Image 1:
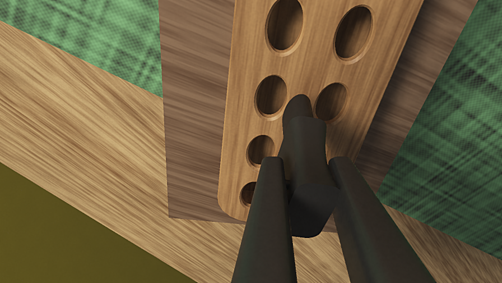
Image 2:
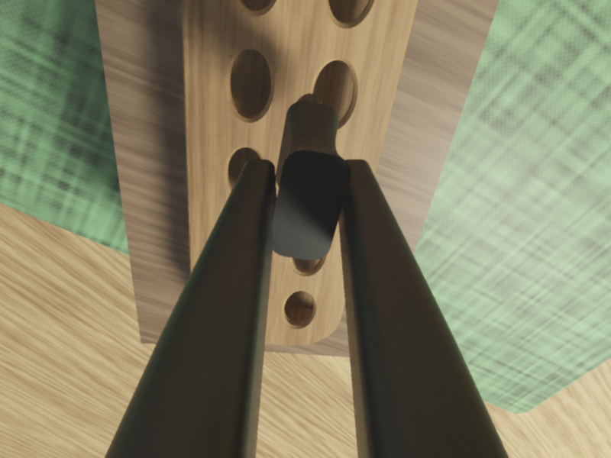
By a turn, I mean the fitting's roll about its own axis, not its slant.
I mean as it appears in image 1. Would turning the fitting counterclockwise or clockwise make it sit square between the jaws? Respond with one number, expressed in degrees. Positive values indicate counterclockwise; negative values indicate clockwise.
11
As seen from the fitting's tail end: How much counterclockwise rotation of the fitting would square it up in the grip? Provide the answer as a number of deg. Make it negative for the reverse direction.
11
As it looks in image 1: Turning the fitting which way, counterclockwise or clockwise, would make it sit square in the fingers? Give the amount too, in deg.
11° counterclockwise
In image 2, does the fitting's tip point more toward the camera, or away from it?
away
